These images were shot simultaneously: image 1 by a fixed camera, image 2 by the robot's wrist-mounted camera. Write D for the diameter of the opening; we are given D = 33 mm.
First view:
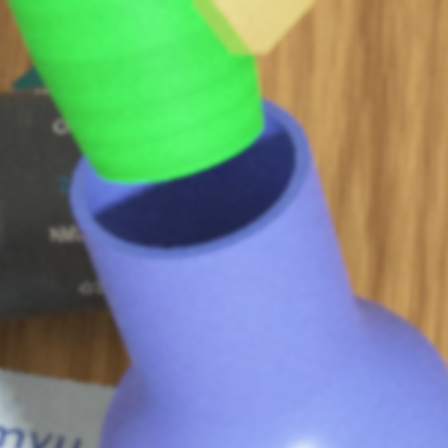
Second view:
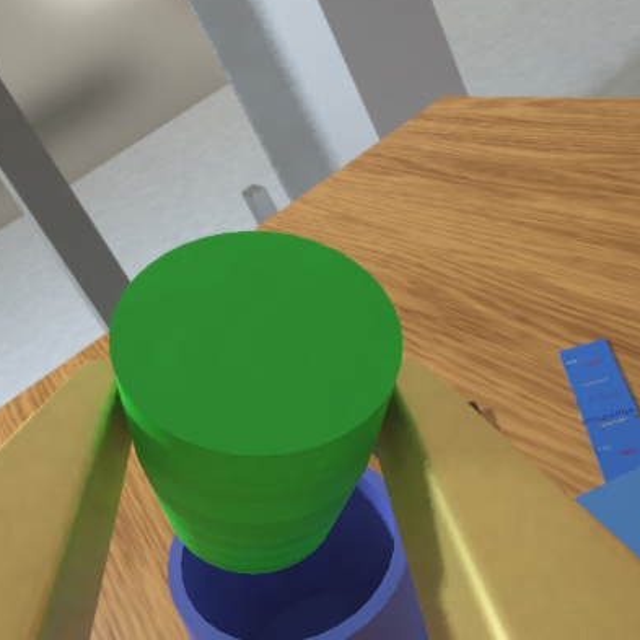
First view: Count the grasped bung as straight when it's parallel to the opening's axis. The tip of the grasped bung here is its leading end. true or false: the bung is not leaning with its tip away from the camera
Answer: true
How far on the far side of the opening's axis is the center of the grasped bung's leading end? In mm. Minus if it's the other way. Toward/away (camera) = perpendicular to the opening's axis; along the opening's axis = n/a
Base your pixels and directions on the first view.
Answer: -4
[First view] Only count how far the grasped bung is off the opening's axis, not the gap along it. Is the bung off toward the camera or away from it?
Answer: toward
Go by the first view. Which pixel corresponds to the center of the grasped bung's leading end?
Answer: [178, 144]
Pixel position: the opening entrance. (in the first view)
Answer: [190, 173]
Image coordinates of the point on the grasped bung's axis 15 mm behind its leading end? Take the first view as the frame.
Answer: [147, 49]
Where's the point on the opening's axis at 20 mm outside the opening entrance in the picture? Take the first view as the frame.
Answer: [155, 71]
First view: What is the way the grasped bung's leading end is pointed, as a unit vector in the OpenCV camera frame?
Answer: [0.21, 0.82, 0.54]
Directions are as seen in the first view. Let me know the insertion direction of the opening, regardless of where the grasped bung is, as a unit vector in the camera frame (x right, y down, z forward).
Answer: [0.11, 0.60, 0.79]
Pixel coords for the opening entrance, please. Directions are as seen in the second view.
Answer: [284, 541]
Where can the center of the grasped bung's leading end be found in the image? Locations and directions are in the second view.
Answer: [251, 487]
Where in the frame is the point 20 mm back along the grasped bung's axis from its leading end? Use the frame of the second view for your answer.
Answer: [253, 408]
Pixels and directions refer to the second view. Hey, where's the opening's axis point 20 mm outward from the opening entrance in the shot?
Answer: [252, 446]
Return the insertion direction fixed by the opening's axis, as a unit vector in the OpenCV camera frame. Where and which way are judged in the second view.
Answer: [0.26, 0.84, 0.48]
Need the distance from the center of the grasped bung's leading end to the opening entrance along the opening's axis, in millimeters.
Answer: 9
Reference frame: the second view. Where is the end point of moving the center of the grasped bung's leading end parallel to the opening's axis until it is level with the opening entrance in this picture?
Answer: [266, 528]
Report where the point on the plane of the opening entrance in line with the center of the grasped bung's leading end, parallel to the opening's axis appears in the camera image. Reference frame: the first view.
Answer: [194, 190]
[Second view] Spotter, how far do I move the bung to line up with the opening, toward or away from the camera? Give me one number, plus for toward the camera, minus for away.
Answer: +4 mm
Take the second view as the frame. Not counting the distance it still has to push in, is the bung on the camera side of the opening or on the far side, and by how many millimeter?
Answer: On the far side, 4 mm.
